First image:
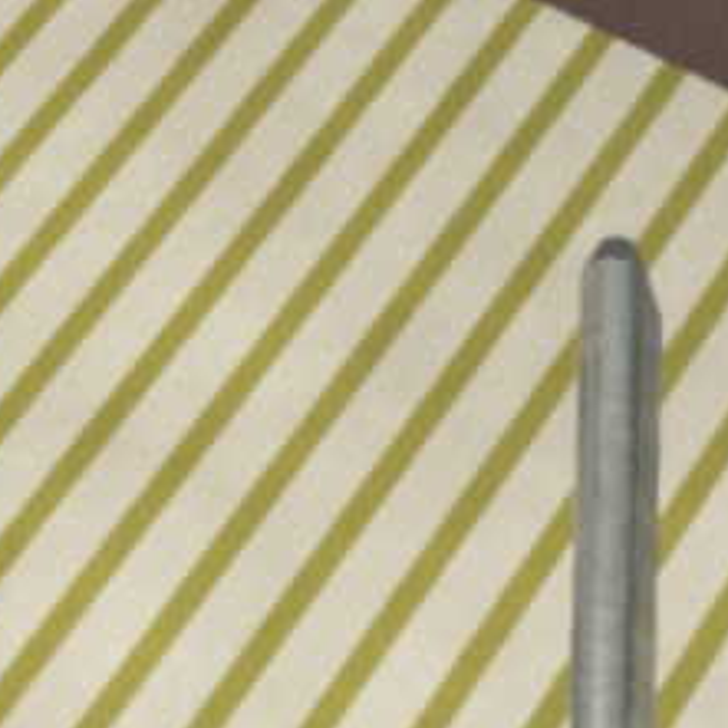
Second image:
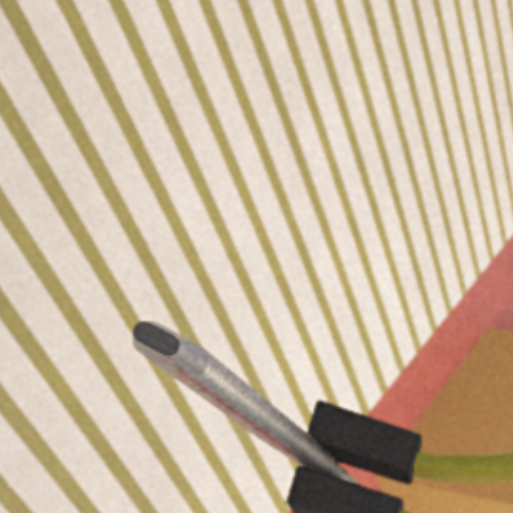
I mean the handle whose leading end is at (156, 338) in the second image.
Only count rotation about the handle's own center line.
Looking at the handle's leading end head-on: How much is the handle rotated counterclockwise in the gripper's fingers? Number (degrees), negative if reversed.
-14
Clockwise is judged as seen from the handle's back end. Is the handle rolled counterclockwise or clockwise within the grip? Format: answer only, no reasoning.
Counterclockwise
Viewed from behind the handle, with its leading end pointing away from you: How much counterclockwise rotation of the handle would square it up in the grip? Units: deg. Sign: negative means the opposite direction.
-14
